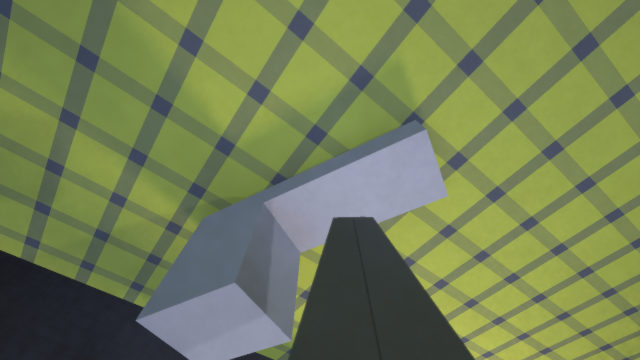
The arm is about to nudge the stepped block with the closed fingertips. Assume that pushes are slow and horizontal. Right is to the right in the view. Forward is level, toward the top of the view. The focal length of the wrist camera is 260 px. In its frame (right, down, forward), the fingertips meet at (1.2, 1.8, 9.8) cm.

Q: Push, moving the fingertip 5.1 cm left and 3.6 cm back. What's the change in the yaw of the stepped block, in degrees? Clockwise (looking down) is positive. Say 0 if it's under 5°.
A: -11

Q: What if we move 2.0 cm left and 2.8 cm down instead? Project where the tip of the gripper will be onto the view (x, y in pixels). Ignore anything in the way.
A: (303, 188)

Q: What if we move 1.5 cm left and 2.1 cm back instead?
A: (312, 267)

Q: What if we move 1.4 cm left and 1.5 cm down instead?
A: (315, 203)

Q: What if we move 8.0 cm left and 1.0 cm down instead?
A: (154, 210)
